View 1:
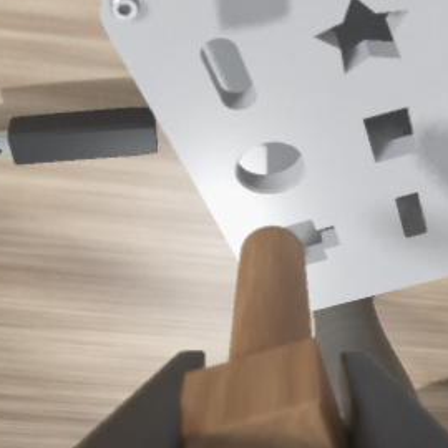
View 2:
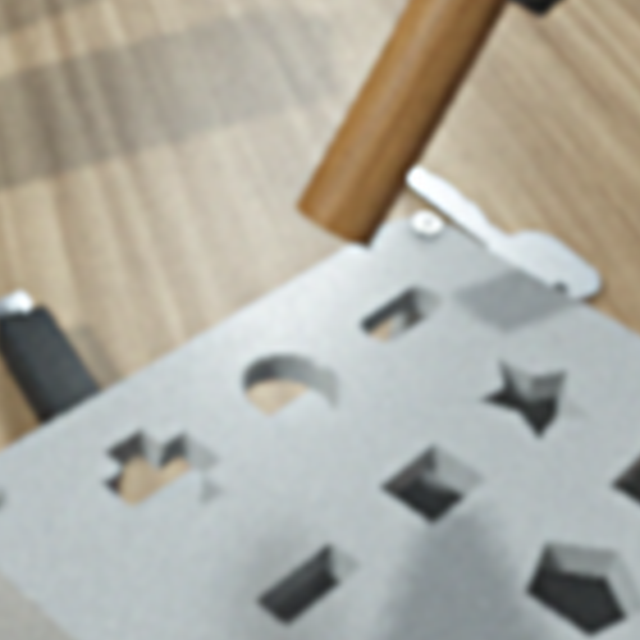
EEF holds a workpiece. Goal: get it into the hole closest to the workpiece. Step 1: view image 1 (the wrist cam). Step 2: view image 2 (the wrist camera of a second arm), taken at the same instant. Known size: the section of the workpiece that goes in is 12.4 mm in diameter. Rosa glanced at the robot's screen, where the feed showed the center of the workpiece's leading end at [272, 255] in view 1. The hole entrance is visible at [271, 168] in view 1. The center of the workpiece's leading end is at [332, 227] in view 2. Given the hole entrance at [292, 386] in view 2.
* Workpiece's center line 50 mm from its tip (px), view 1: [270, 401]
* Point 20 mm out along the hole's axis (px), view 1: [282, 240]
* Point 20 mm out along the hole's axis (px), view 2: [315, 280]
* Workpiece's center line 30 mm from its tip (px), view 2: [438, 39]
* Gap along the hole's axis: 26.4 mm
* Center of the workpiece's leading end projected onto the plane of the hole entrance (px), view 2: [302, 369]
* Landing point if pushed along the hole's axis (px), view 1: [258, 158]

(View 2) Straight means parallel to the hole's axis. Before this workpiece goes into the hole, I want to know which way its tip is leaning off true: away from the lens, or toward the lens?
Toward the lens

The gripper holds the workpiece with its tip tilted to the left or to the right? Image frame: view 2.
The tip is tilted to the left.

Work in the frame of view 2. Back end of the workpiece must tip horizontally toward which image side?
Left

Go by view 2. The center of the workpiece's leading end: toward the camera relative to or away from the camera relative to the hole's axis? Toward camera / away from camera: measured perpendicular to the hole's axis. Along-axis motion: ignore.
Away

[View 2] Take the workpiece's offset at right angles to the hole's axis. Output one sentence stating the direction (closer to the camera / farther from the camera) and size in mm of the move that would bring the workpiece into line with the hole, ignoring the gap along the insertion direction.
Move it 4.4 mm closer to the camera.
